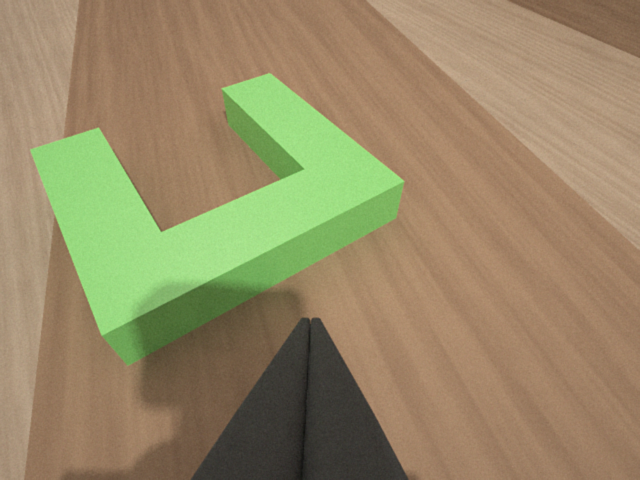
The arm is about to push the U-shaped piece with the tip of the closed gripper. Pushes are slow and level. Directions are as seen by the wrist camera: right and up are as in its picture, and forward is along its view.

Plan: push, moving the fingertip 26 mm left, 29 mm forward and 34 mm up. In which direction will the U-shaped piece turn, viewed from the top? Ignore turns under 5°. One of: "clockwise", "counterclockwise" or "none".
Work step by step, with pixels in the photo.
The push goes from (310, 331) to (244, 225).
In the photo, it goes mostly up.
The center of mass is at (224, 195).
The push's line passes through the center of mass.
Pushing up, through the center of mass, slides it with almost no turn.
Answer: none

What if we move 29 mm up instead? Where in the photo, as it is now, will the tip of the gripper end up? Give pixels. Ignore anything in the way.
(310, 238)
